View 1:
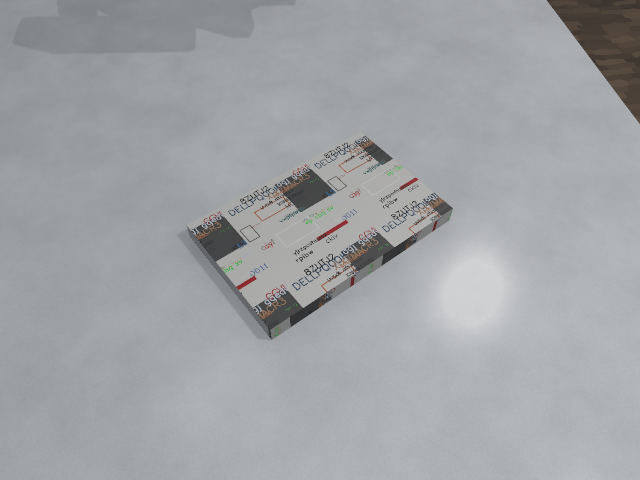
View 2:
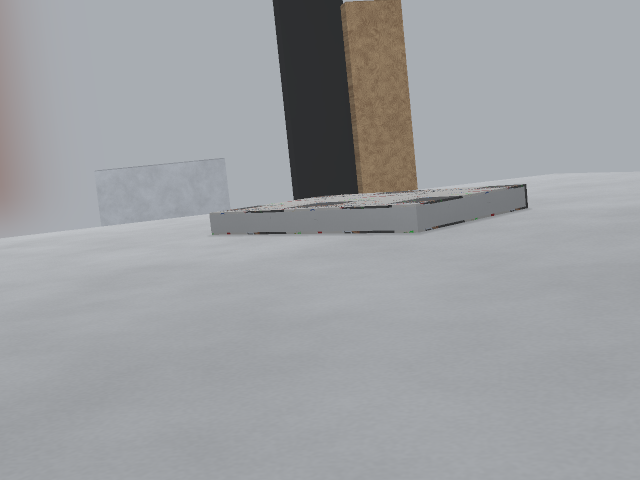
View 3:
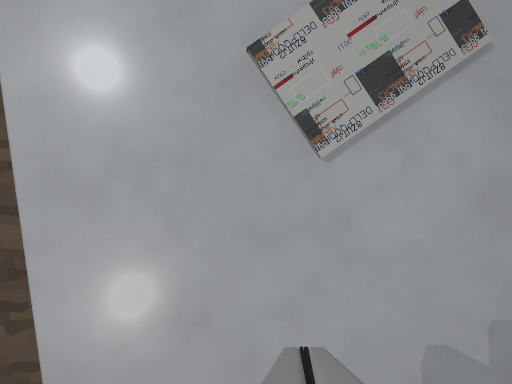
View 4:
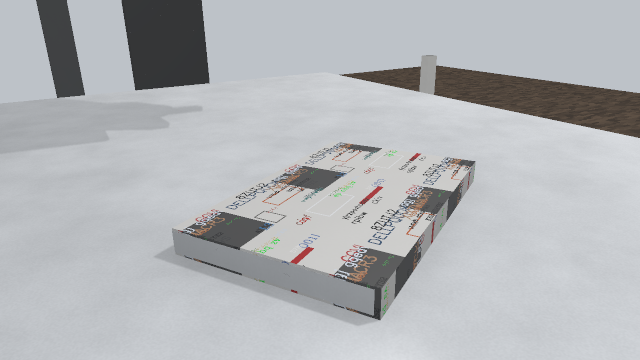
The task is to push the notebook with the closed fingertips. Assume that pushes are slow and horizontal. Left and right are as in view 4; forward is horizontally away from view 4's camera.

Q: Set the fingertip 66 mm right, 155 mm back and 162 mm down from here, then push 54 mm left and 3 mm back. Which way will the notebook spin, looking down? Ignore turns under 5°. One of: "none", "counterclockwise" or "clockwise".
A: clockwise
